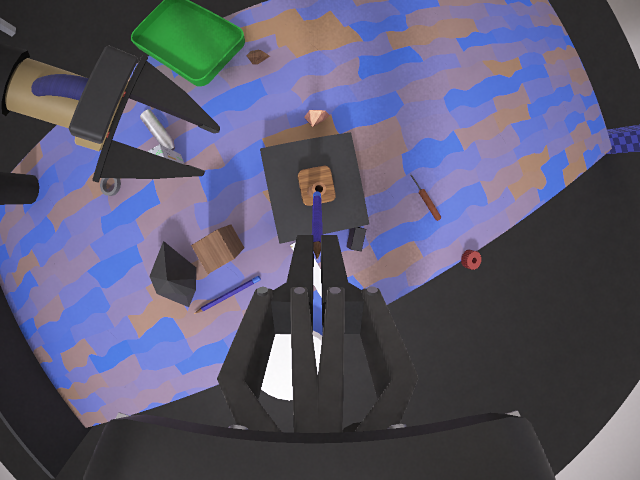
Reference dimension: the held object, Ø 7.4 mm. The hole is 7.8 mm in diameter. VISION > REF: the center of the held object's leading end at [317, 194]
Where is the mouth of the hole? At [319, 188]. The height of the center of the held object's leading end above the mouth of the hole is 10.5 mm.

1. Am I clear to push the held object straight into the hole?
Not yet. Swing the held object's back end 6° right and 20° toward the top of the picture, pivoting on its leading end. Move the held object 3.1 mm right and 6.3 mm toward the top of the picture. Then guide it straight in.
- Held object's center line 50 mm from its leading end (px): [317, 215]
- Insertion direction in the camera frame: [-0.12, -0.12, 0.99]
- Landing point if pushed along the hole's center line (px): [315, 195]
